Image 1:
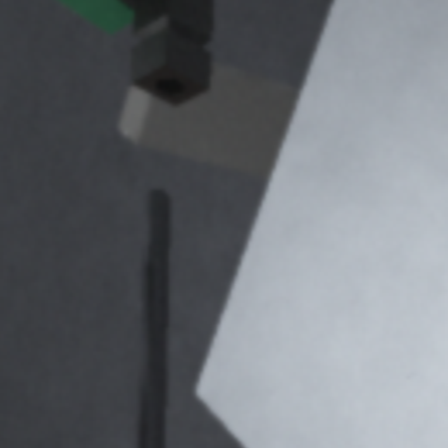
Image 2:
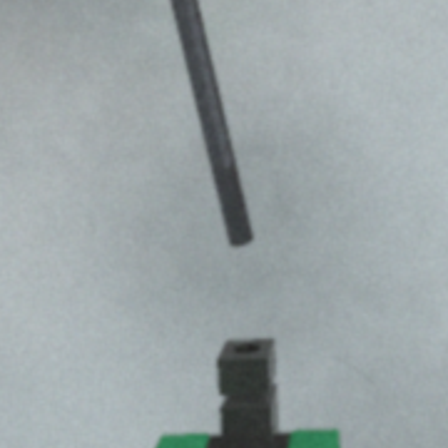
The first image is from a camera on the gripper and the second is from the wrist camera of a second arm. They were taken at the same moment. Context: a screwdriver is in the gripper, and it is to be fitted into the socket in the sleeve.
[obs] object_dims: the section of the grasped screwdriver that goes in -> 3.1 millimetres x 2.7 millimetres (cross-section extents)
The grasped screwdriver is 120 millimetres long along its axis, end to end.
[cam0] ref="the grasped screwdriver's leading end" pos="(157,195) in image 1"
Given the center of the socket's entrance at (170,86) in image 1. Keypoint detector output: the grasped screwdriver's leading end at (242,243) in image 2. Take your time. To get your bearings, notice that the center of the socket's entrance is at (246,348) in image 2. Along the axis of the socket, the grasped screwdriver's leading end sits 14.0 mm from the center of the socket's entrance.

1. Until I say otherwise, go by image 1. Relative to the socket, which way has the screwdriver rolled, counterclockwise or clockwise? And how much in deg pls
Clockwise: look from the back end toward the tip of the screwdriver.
Can't tell exactly from this view: probably between 38 deg clockwise and 7 deg clockwise. A closer look or another angle would help.
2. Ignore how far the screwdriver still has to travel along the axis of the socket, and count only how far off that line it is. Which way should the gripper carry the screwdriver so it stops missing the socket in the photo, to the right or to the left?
It should carry it to the right.
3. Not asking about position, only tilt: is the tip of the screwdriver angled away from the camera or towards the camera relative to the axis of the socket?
away
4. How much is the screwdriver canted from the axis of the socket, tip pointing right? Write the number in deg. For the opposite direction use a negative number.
-1
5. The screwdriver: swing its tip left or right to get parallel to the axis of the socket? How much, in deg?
right, 1 deg
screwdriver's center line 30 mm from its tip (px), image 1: (151,432)
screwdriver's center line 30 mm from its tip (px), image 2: (184,1)
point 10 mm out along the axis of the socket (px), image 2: (242,272)
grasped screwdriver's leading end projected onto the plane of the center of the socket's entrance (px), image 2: (247,351)
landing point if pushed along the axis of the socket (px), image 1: (162,83)
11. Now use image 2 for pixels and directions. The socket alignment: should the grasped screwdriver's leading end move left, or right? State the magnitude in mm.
left, 0.1 mm
